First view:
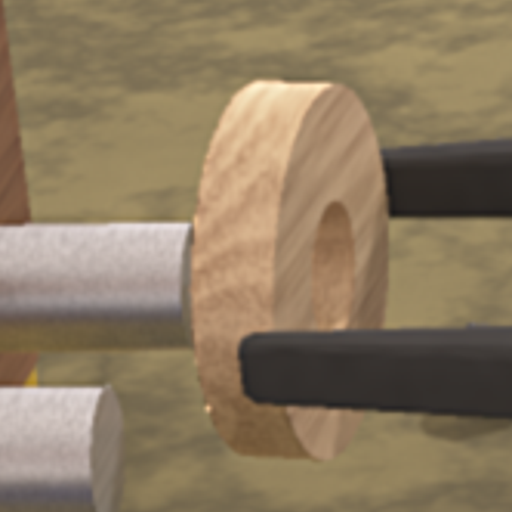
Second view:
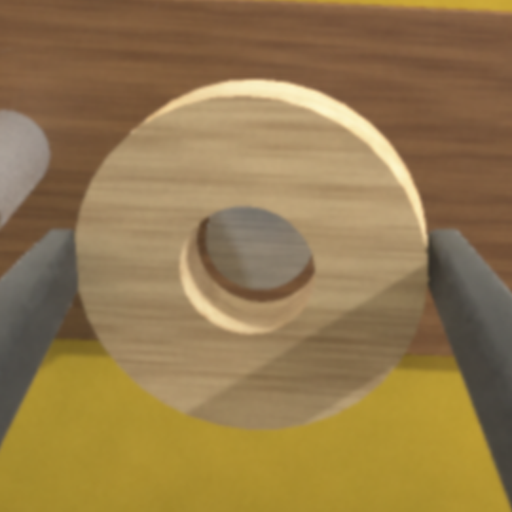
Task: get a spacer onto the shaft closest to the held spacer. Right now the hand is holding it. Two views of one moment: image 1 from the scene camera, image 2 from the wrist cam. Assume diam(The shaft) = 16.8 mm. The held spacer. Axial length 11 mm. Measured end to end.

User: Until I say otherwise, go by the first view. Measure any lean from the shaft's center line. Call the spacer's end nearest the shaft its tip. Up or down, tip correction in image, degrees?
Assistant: Down 3°
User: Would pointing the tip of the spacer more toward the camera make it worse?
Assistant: No
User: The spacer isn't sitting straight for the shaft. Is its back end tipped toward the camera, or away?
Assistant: Toward
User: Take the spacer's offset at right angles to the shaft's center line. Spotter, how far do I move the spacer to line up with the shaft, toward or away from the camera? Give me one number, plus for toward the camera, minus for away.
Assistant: -1.0 mm
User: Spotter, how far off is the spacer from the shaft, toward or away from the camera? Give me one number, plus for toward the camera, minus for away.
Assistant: +1.0 mm
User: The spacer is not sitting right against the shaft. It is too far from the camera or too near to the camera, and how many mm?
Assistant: Too near to the camera, by 1.0 mm.
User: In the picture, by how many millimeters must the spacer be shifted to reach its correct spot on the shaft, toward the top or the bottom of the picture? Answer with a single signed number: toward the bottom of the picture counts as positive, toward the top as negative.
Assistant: +2.1 mm
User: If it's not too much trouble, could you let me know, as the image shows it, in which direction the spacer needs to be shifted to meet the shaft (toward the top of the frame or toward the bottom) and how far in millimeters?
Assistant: Toward the bottom of the frame, 2.1 mm
